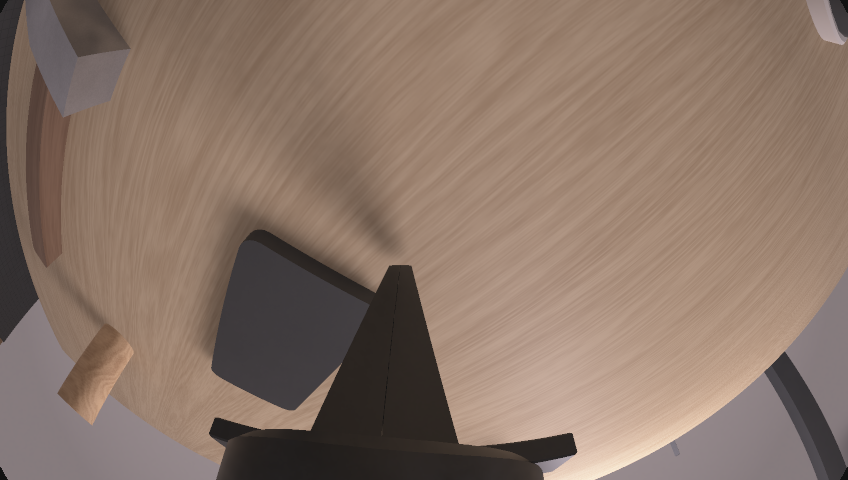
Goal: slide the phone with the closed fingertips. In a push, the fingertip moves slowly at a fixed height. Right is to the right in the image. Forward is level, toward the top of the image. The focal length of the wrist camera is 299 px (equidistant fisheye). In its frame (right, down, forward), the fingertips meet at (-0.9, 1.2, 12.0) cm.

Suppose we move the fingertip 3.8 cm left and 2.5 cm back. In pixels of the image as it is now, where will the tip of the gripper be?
(324, 309)

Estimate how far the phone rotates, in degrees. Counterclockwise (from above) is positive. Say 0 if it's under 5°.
0
